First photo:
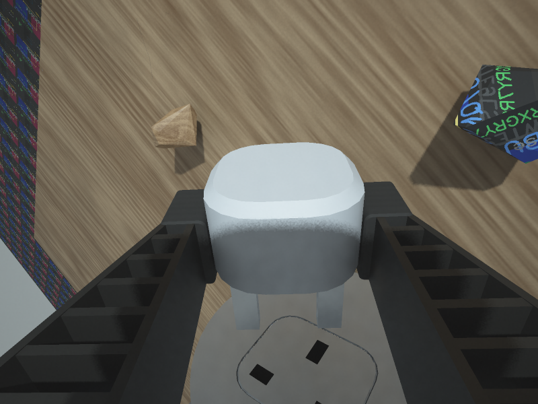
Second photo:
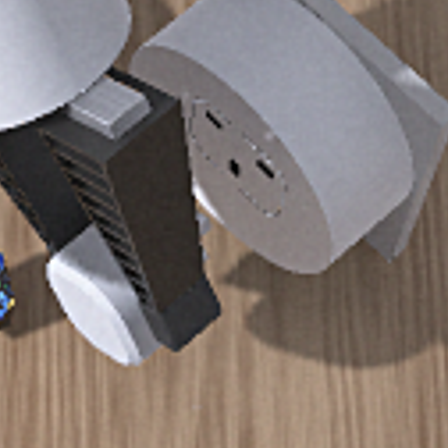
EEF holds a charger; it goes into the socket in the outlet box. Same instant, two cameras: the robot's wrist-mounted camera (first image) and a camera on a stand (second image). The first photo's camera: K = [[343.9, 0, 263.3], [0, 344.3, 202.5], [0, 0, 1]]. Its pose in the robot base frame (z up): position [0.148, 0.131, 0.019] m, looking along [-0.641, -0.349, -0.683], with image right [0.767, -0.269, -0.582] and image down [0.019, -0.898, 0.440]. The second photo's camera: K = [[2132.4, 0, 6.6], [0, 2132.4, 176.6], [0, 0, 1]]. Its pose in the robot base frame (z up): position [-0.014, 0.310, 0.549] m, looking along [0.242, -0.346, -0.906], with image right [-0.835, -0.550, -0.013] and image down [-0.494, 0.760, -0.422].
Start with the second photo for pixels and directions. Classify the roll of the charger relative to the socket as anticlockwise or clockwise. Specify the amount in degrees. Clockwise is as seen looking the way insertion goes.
Anticlockwise, 34.0°
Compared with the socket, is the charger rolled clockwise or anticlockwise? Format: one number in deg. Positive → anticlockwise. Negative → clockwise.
34.0
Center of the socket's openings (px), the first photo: [306, 368]
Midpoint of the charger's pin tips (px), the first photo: [287, 298]
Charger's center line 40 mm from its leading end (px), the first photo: [282, 178]
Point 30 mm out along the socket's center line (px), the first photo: [306, 302]
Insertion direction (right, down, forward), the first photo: [0.06, 0.86, 0.50]
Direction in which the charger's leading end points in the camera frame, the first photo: [0.06, 0.86, 0.50]
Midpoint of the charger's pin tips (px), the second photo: [192, 228]
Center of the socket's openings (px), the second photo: [236, 158]
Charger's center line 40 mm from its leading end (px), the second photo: [95, 311]
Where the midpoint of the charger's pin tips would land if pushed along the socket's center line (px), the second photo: [253, 177]
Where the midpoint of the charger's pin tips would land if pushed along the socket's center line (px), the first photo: [289, 353]
